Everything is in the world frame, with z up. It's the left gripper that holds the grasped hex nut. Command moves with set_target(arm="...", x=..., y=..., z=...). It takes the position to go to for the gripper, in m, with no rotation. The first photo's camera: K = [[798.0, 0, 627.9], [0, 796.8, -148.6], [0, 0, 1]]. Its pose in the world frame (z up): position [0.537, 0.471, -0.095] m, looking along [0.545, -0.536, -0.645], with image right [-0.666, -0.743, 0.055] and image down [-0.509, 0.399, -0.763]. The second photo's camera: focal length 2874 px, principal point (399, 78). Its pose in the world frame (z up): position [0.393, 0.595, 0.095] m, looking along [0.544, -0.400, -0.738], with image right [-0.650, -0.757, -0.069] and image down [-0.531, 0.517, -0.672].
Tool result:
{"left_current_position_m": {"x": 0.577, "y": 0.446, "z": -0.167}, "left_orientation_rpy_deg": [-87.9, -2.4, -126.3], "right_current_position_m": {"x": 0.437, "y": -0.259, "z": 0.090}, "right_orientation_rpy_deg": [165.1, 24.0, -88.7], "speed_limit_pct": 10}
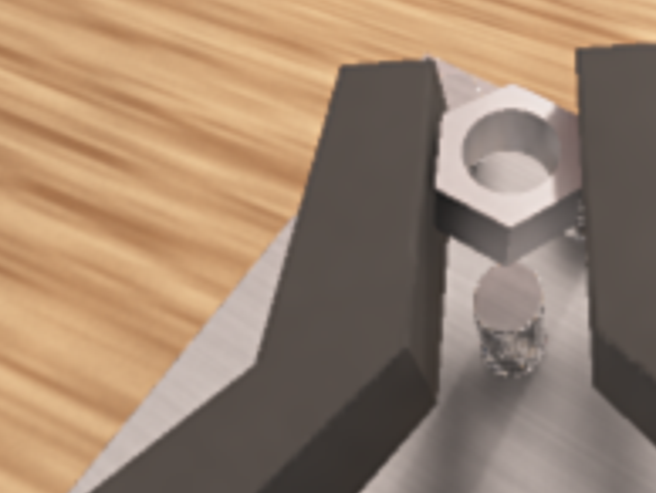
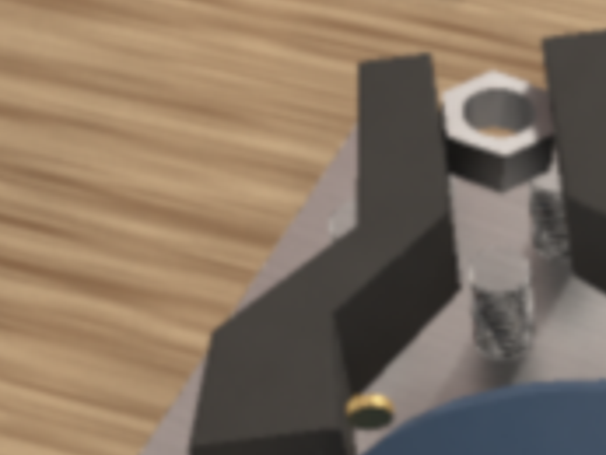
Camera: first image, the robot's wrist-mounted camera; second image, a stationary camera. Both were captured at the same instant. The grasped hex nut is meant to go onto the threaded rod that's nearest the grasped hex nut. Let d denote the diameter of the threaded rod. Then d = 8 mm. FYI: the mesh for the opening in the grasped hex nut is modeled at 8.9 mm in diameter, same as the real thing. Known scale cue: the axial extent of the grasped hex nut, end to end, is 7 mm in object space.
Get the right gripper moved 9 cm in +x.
set_target(arm="right", x=0.527, y=-0.259, z=0.090)
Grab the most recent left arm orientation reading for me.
[-87.9, -2.4, -126.3]
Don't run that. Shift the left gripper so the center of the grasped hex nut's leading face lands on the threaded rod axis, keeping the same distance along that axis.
set_target(arm="left", x=0.576, y=0.447, z=-0.167)
